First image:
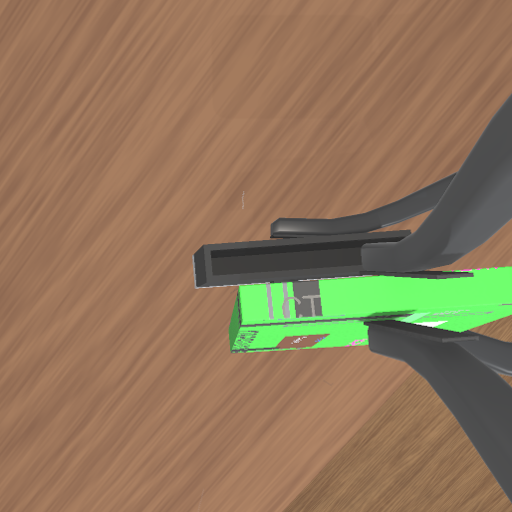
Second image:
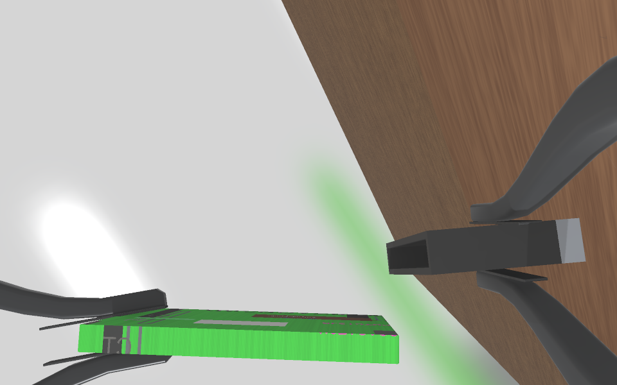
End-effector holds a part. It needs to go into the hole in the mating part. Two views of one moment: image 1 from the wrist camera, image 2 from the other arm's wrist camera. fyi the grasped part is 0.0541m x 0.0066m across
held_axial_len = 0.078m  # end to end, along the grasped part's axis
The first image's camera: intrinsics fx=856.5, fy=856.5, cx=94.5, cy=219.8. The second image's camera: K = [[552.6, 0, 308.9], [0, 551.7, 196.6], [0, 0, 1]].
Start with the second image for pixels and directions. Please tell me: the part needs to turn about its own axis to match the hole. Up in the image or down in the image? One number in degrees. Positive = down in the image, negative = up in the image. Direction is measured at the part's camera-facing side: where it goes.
-1
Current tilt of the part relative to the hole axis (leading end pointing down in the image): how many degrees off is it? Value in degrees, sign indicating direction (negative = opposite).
7
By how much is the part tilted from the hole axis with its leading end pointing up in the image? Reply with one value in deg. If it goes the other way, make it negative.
-7
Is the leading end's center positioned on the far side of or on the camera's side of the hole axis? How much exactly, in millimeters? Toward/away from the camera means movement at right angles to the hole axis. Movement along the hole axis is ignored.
0.9 mm to the camera's side
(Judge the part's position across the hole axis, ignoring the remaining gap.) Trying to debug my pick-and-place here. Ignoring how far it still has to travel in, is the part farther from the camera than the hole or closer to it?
Closer
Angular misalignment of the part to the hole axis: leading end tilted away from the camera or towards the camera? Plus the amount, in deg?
5° towards
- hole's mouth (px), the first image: (308, 256)
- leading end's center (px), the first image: (330, 334)
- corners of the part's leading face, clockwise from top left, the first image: (228, 328), (433, 315), (436, 340), (230, 353)
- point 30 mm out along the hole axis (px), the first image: (335, 246)
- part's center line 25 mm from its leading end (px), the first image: (345, 324)
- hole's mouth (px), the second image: (404, 256)
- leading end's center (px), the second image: (389, 335)
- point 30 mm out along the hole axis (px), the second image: (303, 265)
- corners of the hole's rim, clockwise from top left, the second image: (387, 248), (425, 238), (429, 267), (389, 269)
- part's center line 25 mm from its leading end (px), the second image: (301, 332)
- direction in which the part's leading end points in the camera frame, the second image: [1.00, 0.02, -0.06]
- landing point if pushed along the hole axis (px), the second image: (414, 333)
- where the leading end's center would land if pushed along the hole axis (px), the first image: (324, 334)
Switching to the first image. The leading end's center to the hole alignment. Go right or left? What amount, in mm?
3.6 mm left
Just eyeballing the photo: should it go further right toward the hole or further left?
It should go further left.
